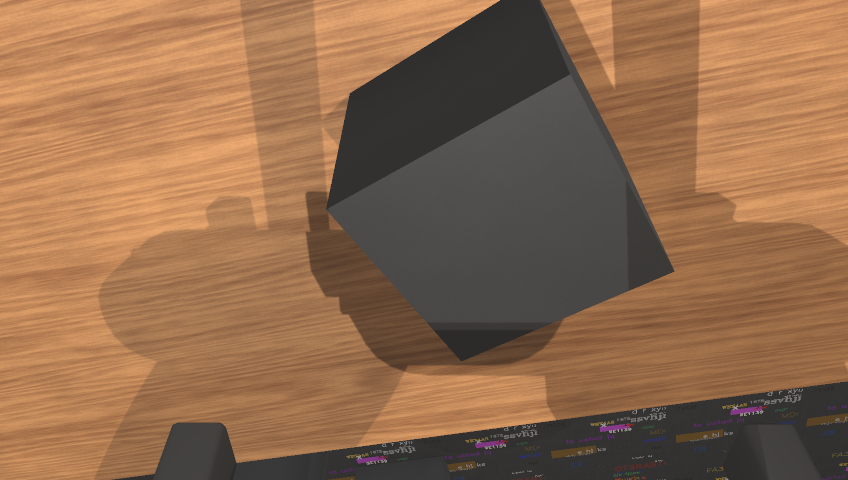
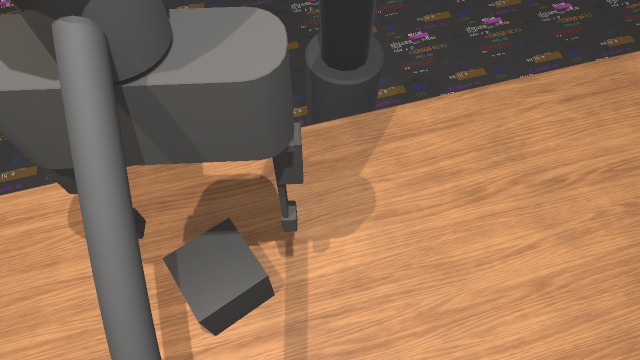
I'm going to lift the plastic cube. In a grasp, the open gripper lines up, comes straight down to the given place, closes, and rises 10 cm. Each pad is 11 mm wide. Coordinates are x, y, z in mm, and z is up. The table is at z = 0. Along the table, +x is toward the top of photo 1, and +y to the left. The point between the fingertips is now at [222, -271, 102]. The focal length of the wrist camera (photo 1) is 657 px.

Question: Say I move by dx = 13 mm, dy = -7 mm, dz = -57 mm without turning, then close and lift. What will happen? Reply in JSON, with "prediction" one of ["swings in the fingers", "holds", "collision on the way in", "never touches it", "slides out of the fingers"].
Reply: {"prediction": "holds"}

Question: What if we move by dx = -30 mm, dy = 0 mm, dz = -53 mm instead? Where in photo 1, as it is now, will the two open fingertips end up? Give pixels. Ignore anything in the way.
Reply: [295, 344] and [629, 345]

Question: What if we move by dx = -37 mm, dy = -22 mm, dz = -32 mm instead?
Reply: [370, 424] and [730, 425]

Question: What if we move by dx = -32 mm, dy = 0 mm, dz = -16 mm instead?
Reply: [271, 467] and [667, 468]

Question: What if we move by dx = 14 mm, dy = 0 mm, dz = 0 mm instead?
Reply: [217, 394] and [753, 396]

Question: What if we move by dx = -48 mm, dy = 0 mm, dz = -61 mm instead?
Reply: [306, 368] and [612, 369]

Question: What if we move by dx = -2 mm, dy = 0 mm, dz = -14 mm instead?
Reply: [251, 390] and [705, 391]

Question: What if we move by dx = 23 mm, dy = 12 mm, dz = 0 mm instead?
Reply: [138, 362] and [700, 363]
